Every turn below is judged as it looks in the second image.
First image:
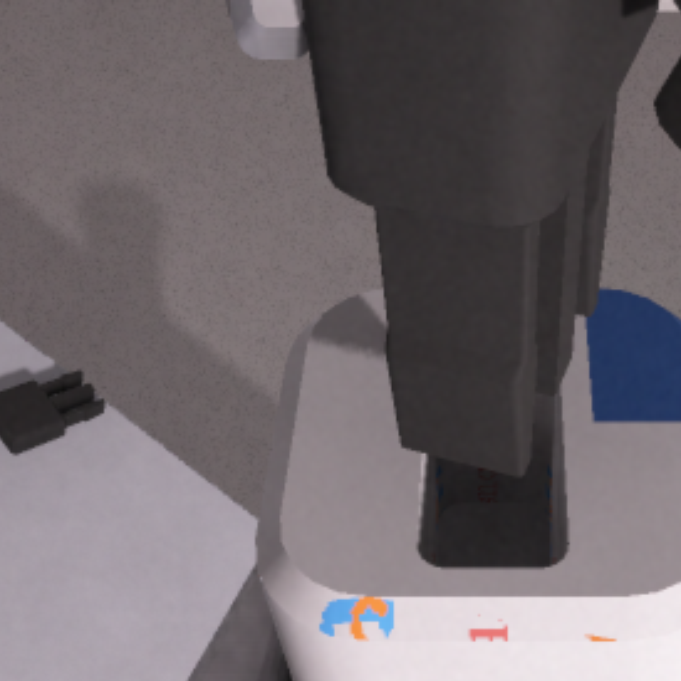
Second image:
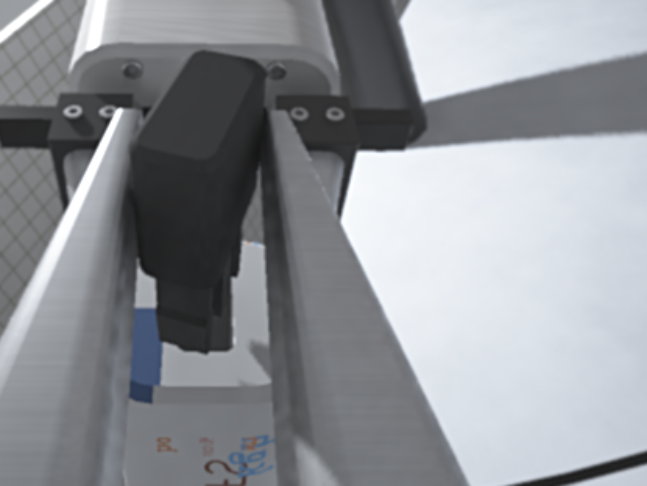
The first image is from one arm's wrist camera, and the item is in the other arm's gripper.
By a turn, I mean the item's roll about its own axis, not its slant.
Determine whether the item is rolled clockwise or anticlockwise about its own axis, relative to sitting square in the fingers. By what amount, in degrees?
19° clockwise
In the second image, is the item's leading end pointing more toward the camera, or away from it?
away
